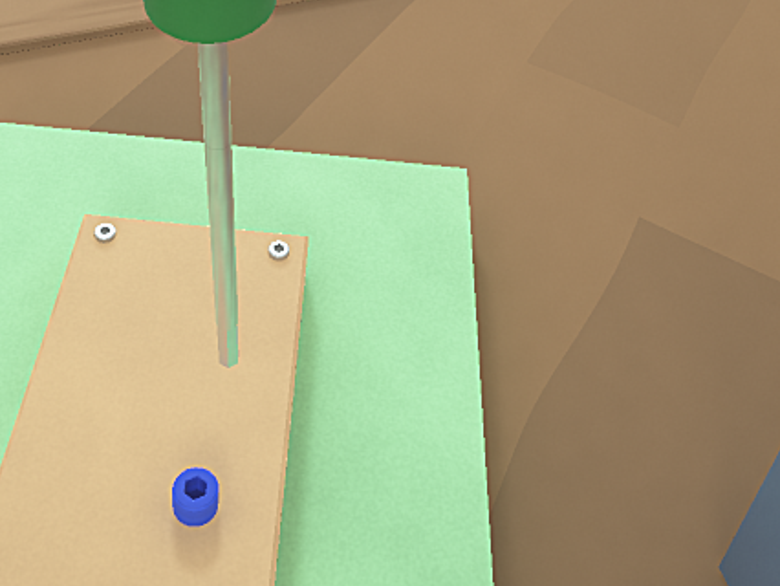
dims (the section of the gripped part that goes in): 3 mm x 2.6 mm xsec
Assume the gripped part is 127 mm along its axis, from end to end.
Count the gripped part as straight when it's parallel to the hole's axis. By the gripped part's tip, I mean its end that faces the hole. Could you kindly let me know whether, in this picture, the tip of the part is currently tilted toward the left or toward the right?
The tip is tilted toward the right.
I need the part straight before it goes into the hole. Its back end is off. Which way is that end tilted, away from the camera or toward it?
Toward the camera.
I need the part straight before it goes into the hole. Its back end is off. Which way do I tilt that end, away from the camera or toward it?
Away from the camera.
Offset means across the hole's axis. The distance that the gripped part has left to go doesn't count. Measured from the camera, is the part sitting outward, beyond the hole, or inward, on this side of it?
Outward
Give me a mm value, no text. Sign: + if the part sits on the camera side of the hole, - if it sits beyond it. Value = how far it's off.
-1
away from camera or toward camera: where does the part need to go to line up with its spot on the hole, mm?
toward camera, 1 mm
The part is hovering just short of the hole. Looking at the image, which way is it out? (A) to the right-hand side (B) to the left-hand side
A
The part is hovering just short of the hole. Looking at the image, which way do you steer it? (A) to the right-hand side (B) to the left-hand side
B
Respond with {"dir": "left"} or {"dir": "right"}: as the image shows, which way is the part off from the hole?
{"dir": "right"}
